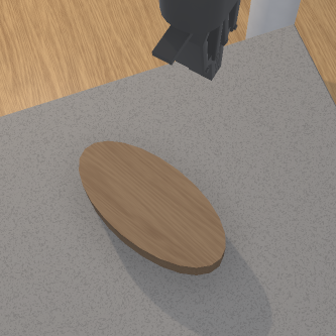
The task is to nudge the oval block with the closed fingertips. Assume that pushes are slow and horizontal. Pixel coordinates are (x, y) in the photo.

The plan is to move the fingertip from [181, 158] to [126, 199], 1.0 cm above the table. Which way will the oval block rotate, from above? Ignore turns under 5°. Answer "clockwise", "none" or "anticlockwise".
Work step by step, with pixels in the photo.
In the photo, it goes mostly left.
The center of mass is at [151, 206].
The push's line passes above the center of mass.
Pushing left, above the center of mass, turns it counterclockwise.
Answer: anticlockwise
